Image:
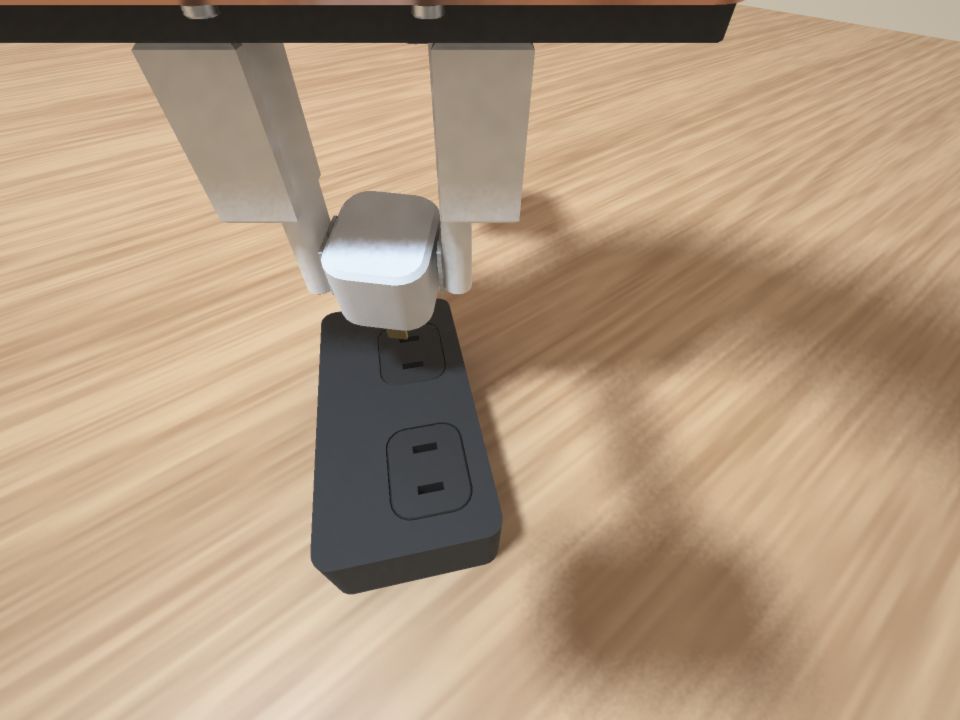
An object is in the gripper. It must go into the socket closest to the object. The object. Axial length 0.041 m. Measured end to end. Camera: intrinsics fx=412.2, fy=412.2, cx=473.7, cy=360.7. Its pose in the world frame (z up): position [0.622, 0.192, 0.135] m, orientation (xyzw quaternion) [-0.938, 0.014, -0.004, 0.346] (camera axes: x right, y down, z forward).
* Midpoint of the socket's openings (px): [410, 351]
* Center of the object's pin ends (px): [402, 321]
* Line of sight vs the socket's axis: 42.5°
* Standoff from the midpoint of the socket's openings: 11.1 mm
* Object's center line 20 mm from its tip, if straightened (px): [393, 274]
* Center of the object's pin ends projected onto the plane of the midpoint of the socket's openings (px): [406, 343]
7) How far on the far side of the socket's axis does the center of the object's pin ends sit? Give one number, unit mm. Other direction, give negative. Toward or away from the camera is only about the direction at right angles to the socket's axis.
4.3
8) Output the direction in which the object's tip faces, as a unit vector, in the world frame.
[-0.02, 0.19, -0.98]
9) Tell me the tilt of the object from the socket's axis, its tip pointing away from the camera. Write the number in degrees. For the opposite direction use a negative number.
11.1
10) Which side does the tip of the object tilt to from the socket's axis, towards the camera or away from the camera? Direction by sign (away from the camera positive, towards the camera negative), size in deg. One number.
11.1
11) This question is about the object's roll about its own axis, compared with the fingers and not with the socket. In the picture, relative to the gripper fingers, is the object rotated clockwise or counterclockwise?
It's rotated clockwise.
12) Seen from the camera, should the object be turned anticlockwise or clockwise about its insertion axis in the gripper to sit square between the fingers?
Anticlockwise
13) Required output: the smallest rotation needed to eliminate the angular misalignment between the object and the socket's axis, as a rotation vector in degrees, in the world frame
[-11, -1, 0]
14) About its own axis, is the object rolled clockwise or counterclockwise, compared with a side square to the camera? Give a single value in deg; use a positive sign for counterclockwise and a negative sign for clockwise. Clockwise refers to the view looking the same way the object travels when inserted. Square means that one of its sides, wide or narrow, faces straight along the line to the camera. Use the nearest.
-22.1
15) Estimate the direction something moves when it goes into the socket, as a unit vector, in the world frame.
[0.00, 0.00, -1.00]
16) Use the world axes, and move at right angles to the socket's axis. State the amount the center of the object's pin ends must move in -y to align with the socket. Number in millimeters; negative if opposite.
4.0
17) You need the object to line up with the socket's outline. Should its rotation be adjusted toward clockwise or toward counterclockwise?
It should be adjusted toward counterclockwise.
